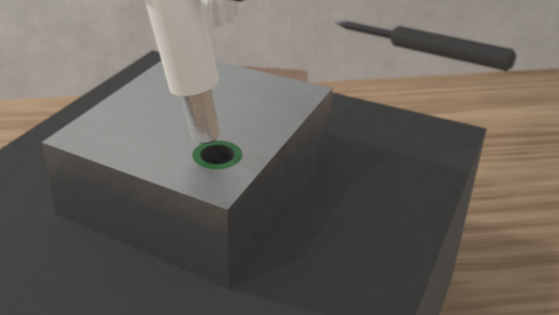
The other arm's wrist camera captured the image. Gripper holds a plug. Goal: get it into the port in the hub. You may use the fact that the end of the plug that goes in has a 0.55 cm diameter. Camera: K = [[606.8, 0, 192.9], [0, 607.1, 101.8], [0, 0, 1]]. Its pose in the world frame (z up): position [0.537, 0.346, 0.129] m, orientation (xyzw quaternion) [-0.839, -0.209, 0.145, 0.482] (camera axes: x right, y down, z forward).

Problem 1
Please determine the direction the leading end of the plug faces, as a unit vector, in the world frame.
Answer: [0.18, 0.05, -0.98]
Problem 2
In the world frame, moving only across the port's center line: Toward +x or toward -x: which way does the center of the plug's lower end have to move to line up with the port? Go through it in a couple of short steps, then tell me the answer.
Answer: Move to the right ≈ 1.7 mm, along [0.88, 0.48, 0.00]
Move away from the viewer ≈ -0.4 mm, along [-0.48, 0.88, 0.00]
x: 1.7 × 0.88 + -0.4 × -0.48 = 1.7 mm
=> +x
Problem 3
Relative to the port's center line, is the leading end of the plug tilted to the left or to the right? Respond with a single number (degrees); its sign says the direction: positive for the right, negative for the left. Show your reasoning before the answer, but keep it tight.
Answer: Leading end at (207, 138)
20 mm back along its center line: (181, 35)
If it were straight, that would be at (203, 34)
The difference has a component of 22.1 px to the left
At about 6.13 px/mm, that's 22.1 / 6.13 = 3.6 mm
Its tail end leans asin(3.6 / 20) = 10° that way, so its leading end points to the right
=> 10
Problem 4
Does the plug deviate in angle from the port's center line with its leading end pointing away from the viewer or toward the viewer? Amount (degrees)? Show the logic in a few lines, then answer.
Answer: If it were straight, the plug would be seen about 57° from end-on
It's seen about 60° from end-on
Its tail end leans 60 - 57 = 3° away from the viewer, so its leading end points toward the viewer
=> 3 degrees toward
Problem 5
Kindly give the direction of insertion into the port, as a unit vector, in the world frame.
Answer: [0.00, 0.00, -1.00]
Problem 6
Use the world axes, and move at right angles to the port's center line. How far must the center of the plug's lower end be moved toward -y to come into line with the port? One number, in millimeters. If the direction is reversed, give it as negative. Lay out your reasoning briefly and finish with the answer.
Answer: Move to the right ≈ 1.7 mm, along [0.88, 0.48, 0.00]
Move away from the viewer ≈ -0.4 mm, along [-0.48, 0.88, 0.00]
y: 1.7 × 0.48 + -0.4 × 0.88 = 0.5 mm
=> -0.5
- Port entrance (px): (217, 154)
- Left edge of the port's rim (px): (199, 154)
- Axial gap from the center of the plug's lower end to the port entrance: 3.3 mm
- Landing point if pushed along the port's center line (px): (208, 153)
